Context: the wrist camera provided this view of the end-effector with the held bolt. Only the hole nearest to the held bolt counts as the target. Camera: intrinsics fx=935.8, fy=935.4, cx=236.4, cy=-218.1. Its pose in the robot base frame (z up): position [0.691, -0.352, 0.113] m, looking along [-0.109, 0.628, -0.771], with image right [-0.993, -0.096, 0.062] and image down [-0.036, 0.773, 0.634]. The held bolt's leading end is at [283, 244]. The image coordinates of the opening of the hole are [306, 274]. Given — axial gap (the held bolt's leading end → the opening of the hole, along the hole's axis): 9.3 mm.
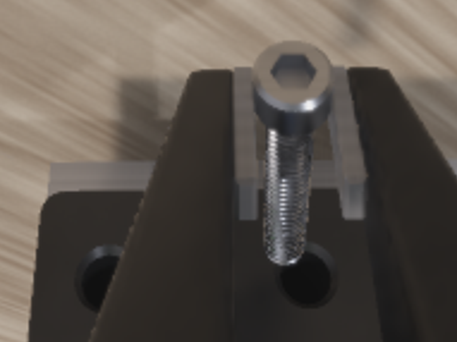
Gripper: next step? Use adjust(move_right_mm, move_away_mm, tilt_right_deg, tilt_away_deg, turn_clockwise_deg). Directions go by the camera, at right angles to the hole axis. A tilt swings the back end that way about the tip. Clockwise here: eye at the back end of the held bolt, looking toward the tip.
adjust(4.3, 1.7, 6, 2, 0)
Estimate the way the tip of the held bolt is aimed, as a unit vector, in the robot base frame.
[-0.10, 0.99, 0.01]
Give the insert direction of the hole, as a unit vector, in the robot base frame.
[0.00, 1.00, 0.00]
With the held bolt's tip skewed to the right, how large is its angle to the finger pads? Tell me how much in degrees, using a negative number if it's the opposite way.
0
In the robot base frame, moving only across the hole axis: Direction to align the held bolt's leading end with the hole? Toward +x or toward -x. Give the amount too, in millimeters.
5 mm -x
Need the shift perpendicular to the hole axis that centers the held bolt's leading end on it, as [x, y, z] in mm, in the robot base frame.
[-4.6, 0.0, 0.1]
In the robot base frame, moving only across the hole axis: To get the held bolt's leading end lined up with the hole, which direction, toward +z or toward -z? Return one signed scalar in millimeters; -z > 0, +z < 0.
0
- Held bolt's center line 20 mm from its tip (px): [287, 171]
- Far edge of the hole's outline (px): [313, 250]
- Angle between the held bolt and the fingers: 70 deg
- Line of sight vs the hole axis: 25 deg
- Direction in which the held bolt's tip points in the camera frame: [0.00, 0.78, 0.63]
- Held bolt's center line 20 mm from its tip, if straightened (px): [303, 171]
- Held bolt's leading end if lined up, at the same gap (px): [316, 245]
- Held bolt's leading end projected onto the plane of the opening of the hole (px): [275, 273]
